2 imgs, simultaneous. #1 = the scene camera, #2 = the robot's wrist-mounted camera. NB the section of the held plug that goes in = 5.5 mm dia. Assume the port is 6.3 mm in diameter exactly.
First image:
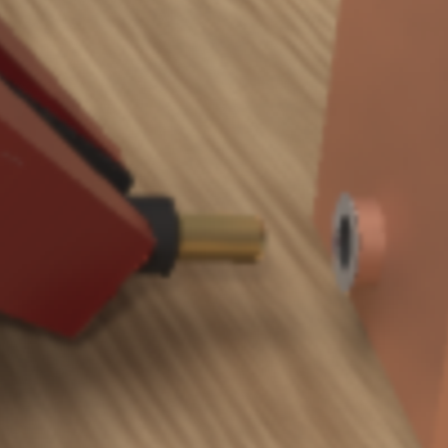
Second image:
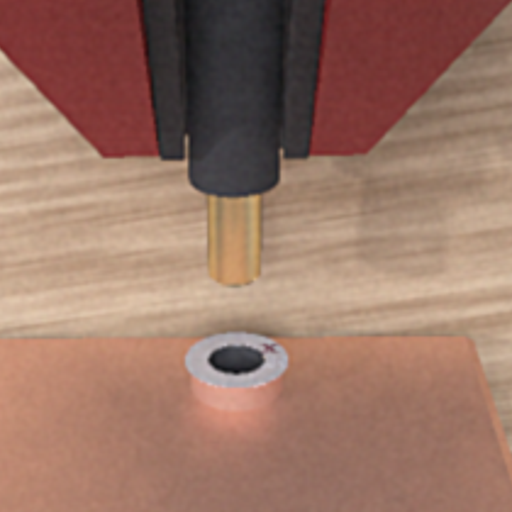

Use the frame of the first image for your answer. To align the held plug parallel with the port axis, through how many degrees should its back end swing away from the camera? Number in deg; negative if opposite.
0.1
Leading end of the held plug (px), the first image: (262, 239)
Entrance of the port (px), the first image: (345, 242)
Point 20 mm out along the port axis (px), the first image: (176, 236)
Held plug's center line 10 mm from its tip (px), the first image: (177, 236)
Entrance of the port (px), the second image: (236, 359)
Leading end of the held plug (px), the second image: (234, 278)
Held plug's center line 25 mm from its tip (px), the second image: (233, 33)
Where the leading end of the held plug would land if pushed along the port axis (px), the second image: (234, 360)
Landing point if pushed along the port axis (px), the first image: (345, 242)
